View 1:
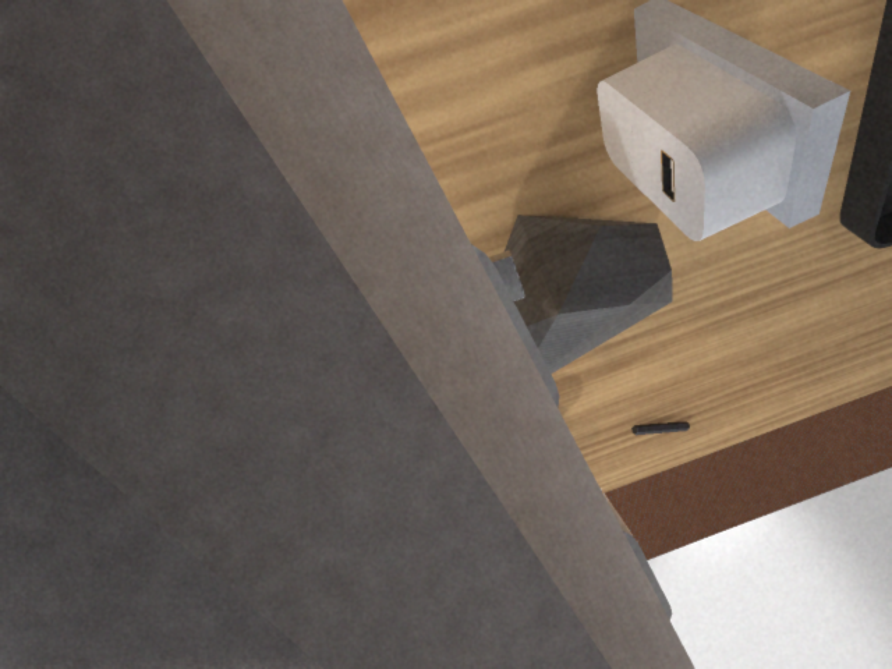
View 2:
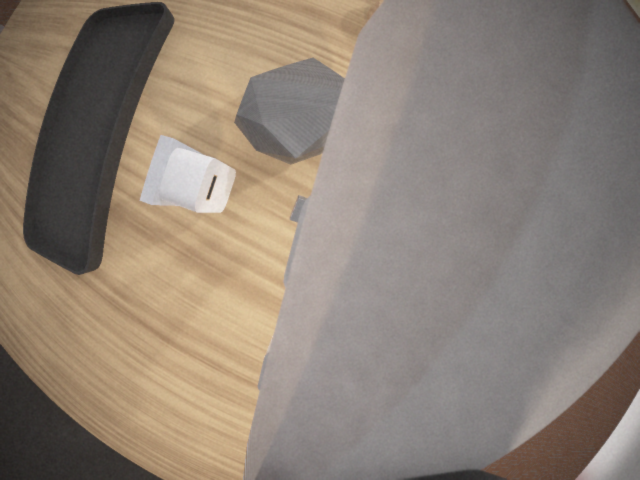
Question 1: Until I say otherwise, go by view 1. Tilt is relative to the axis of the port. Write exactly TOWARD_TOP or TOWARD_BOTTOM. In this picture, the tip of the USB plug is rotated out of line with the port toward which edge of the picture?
TOWARD_BOTTOM
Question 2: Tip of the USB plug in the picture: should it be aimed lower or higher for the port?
higher
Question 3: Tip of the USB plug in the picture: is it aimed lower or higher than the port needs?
lower
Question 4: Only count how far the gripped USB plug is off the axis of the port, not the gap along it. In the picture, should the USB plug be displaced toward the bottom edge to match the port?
No
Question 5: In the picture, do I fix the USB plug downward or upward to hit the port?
Fix it upward in the picture.
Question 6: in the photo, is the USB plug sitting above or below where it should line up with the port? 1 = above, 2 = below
2
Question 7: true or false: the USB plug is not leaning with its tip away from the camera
true
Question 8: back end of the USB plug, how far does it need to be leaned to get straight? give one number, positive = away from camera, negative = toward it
-7.7°
